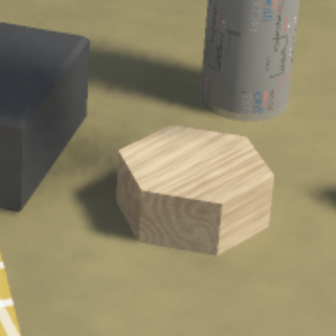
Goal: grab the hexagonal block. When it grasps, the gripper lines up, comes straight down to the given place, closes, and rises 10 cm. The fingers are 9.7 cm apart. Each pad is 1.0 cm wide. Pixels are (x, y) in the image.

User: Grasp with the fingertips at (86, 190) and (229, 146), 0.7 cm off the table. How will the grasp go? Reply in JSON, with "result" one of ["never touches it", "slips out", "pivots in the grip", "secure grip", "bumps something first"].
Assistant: {"result": "slips out"}
